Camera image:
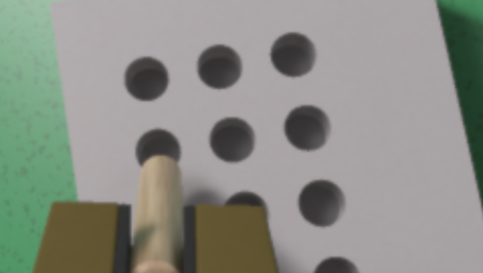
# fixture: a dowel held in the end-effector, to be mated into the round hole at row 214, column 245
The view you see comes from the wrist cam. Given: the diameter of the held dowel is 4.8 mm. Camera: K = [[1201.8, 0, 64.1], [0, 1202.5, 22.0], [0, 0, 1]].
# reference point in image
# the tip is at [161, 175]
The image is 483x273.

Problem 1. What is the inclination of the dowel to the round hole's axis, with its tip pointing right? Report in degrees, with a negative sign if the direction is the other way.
-1.5

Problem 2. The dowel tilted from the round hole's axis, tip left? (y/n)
yes

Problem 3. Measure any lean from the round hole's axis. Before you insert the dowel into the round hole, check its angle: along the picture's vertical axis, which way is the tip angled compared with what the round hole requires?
Up

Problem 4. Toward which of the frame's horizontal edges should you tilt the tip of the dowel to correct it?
Toward the bottom edge

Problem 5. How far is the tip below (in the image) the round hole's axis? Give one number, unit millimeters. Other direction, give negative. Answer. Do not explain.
-4.3

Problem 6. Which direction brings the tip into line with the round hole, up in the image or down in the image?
down
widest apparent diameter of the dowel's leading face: 33 px
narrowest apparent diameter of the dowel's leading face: 32 px
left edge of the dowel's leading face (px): [144, 175]
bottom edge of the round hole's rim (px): [246, 238]
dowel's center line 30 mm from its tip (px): [157, 258]
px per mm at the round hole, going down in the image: 8.6

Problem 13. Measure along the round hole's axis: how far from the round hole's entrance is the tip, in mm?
Hard to tell from nearly end-on: roughly 2 to 18 mm. A look from the side would settle it.
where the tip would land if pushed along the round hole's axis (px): [163, 179]
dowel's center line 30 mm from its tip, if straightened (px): [145, 143]
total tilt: 20.0°
